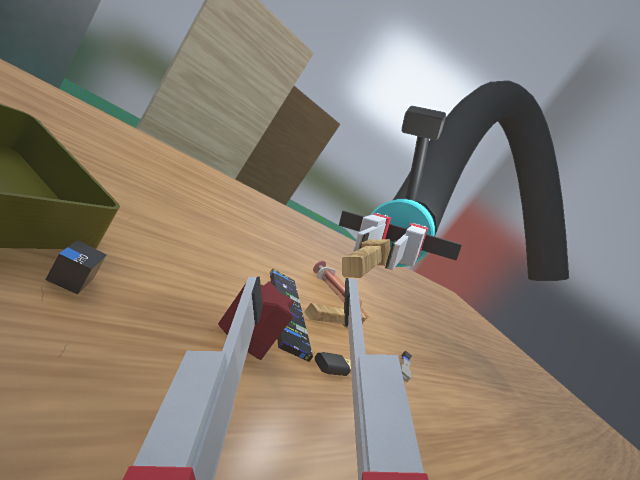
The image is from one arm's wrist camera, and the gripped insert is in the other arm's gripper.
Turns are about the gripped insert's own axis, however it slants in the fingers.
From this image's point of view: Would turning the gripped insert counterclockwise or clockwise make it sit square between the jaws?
clockwise

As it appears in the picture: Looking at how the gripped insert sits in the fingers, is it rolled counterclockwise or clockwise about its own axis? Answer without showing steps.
counterclockwise
